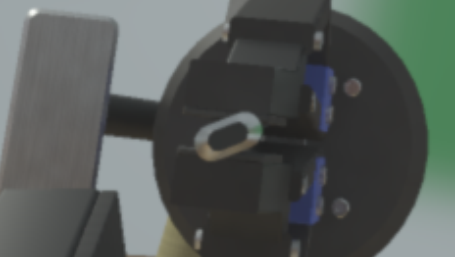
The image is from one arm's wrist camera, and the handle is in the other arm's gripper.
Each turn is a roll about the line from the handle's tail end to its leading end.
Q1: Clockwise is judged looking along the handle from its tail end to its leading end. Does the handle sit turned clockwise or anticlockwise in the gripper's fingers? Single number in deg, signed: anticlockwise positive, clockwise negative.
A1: -27
